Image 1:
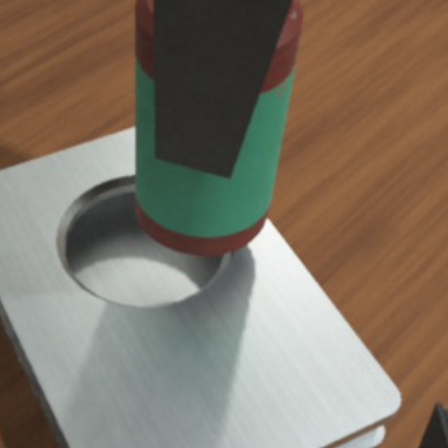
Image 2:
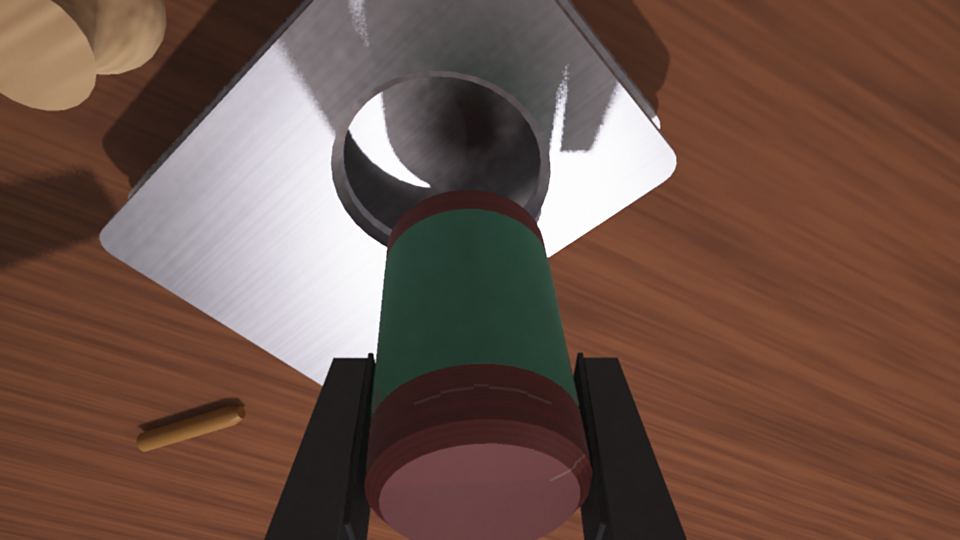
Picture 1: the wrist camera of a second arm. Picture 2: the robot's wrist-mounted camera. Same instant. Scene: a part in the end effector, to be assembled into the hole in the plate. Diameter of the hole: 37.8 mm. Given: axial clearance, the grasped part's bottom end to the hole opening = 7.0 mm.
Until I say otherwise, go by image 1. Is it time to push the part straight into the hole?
No. Swing the part's rear end 2.6° towards the camera, pivoting on its leading end. Move the part 12.8 mm left. Then guide it straight in.

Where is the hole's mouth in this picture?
[144, 236]

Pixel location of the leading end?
[200, 213]

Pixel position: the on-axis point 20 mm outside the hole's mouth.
[144, 174]

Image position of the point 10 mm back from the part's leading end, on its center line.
[203, 180]

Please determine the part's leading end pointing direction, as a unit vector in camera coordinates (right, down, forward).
[-0.03, 0.63, 0.78]

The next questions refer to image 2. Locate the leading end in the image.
[465, 250]

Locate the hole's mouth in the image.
[441, 176]

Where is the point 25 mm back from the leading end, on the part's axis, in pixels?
[471, 345]

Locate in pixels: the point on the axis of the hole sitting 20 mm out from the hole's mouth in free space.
[436, 241]

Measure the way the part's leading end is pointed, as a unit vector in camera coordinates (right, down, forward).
[-0.05, -0.65, 0.76]

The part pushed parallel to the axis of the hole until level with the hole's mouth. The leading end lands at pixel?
[466, 228]

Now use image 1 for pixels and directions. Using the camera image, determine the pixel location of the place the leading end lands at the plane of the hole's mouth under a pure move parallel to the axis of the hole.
[199, 233]
